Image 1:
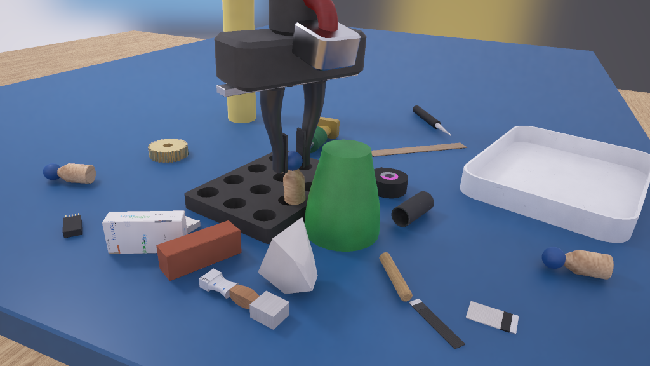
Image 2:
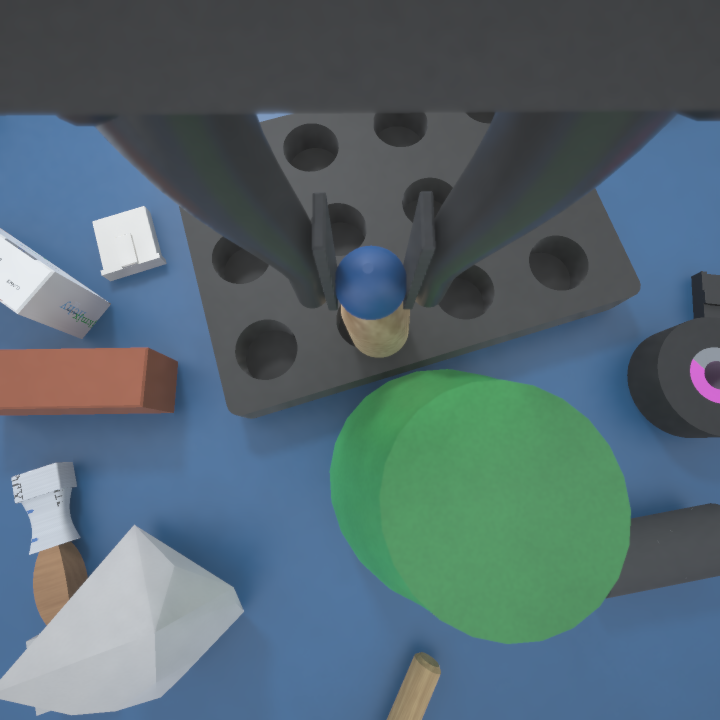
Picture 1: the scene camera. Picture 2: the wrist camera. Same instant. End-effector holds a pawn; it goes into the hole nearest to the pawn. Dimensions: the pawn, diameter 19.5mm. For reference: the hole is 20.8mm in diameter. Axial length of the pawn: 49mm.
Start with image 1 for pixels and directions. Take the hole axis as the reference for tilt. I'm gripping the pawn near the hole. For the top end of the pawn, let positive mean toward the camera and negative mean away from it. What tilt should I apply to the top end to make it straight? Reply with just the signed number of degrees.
-3
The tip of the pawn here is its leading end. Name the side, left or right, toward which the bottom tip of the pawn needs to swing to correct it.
left
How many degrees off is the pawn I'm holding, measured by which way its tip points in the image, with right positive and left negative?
4°
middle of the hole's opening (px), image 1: x=289, y=200
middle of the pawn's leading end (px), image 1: x=295, y=199
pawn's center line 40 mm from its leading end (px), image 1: x=292, y=161
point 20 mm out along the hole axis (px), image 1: x=289, y=180
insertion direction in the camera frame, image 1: [-0.04, 0.89, 0.45]
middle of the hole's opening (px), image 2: x=366, y=319
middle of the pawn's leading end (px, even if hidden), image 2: x=379, y=329
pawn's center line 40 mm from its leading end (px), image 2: x=370, y=284
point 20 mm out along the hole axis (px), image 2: x=367, y=298
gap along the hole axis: 1.0 mm
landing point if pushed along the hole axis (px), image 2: x=379, y=330
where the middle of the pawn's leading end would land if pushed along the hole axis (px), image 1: x=295, y=200
